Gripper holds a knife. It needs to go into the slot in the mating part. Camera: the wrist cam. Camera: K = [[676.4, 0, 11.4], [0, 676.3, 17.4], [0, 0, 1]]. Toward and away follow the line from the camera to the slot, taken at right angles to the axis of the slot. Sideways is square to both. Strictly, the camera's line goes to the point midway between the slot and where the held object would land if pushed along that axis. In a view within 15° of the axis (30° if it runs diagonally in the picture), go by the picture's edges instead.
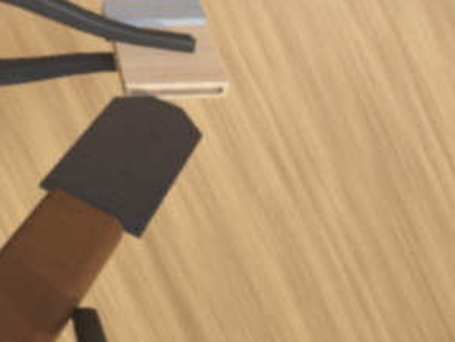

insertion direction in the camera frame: [-0.02, -0.55, 0.83]
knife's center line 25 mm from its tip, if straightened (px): (187, 166)
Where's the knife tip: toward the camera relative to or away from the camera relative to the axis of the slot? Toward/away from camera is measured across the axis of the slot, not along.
toward
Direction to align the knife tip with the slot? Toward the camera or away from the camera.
away
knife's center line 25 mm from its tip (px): (131, 150)
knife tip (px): (167, 102)
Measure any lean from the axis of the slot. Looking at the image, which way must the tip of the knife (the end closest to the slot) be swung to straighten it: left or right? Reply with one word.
left
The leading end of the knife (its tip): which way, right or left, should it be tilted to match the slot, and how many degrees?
Left, 30°
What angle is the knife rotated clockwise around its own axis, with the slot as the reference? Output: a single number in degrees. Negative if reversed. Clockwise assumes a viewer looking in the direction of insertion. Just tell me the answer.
5
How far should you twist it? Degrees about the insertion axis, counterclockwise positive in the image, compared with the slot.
+5
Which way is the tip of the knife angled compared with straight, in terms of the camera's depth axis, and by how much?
Away from the camera, 17°
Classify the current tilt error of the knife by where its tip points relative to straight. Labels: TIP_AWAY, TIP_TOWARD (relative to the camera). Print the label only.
TIP_AWAY
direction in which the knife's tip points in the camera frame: [0.54, -0.41, 0.73]
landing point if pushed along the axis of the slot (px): (161, 82)
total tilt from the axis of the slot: 34°
